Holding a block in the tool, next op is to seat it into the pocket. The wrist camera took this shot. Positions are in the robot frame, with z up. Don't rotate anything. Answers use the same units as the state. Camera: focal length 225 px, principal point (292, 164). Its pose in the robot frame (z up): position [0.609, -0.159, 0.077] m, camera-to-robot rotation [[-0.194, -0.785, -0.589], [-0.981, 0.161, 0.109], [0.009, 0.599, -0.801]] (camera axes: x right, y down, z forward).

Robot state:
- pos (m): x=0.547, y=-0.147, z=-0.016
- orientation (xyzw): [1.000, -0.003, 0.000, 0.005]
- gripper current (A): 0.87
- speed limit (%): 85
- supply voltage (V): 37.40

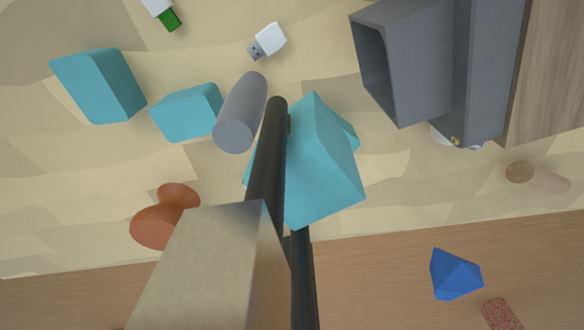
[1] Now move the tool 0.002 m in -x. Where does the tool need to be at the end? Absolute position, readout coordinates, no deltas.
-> x=0.545, y=-0.147, z=-0.016
